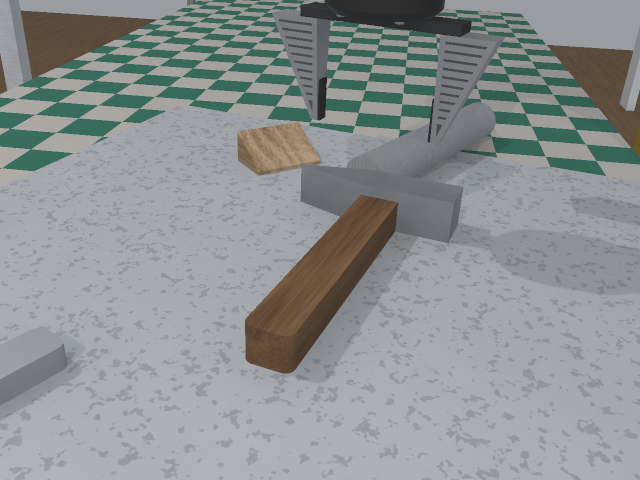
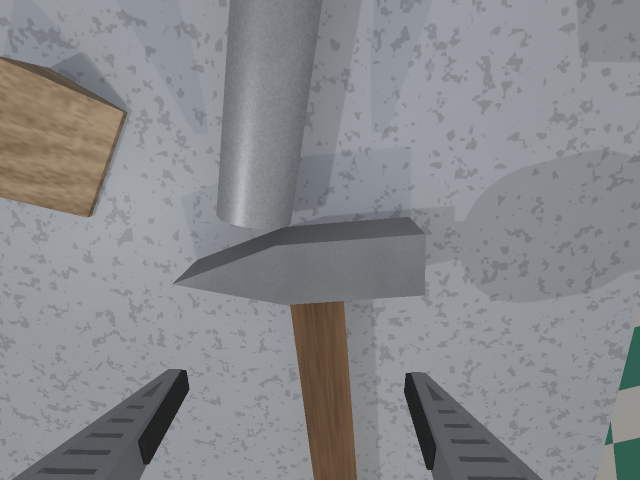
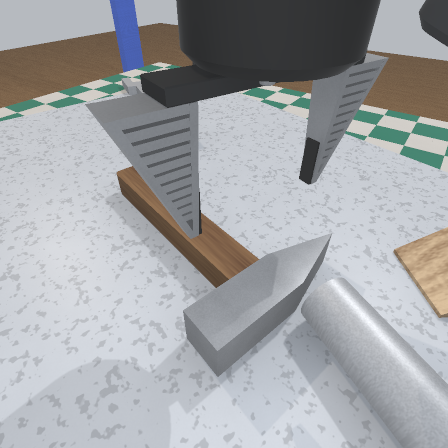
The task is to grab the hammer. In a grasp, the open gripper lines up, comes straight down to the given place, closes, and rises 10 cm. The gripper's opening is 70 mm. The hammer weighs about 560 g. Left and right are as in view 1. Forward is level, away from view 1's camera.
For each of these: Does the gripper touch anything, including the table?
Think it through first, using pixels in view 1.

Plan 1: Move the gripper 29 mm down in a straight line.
Path of the gripper's tip: (374, 129) to (370, 173)
Height above the table: 67 mm to 39 mm
Nothing is in the way.
Answer: No.
